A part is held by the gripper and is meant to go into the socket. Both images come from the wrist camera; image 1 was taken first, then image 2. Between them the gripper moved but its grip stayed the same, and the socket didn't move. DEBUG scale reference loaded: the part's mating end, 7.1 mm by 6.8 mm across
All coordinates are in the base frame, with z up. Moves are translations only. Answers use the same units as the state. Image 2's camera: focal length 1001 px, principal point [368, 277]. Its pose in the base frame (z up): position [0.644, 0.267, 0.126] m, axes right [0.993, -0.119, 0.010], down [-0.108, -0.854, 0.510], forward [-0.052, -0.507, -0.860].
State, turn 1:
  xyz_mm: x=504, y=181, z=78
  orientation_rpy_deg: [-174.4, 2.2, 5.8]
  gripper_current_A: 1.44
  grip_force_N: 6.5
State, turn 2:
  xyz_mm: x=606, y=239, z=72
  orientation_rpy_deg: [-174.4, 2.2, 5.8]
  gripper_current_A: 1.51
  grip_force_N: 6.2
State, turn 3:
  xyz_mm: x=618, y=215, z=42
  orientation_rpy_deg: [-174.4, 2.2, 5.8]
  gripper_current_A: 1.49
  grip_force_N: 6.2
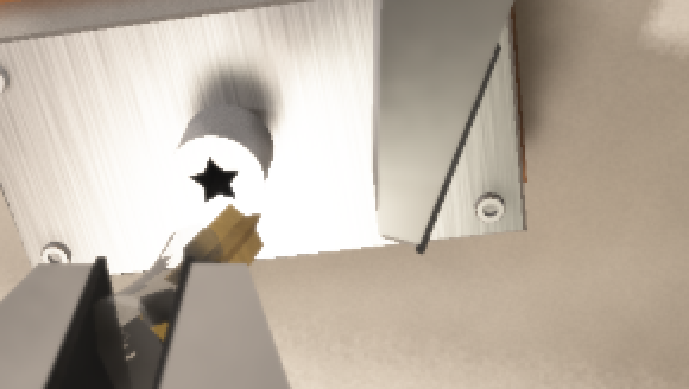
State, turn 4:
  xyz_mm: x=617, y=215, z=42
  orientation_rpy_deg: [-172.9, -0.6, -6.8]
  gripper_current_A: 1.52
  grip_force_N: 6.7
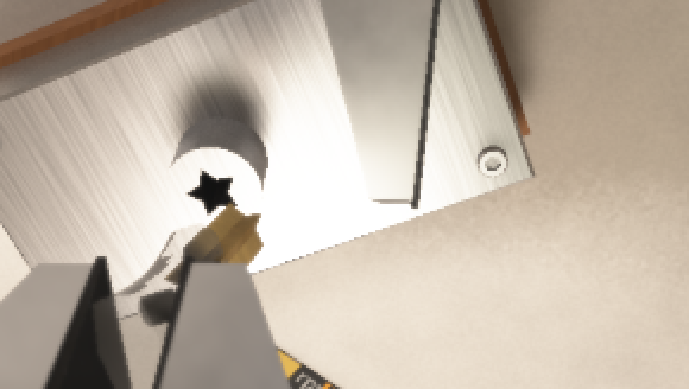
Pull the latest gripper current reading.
1.52 A
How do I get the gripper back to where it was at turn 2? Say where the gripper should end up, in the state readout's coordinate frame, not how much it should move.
x=606, y=239, z=72
